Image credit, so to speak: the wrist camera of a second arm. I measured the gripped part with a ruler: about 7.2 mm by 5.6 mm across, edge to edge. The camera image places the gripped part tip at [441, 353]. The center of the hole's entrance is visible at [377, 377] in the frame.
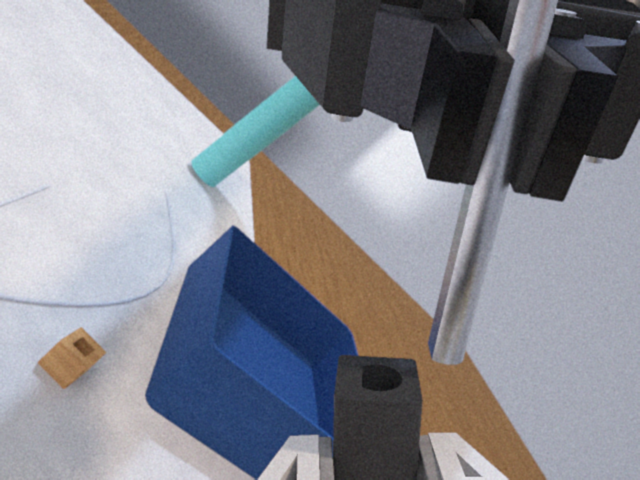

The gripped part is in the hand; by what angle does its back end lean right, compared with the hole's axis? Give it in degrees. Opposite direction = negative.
8

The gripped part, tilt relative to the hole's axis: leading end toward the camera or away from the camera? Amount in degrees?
2° toward

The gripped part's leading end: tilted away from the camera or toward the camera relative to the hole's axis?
Toward

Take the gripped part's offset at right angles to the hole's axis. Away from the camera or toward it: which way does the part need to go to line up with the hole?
toward

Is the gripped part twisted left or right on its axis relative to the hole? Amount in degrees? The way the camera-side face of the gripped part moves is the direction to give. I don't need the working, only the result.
0°

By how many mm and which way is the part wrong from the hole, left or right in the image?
10 mm right

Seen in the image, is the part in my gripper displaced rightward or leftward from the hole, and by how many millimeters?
Rightward, 10 mm
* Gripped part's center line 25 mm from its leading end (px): [477, 210]
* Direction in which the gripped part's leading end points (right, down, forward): [-0.15, 0.95, 0.28]
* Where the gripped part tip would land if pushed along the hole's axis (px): [440, 369]
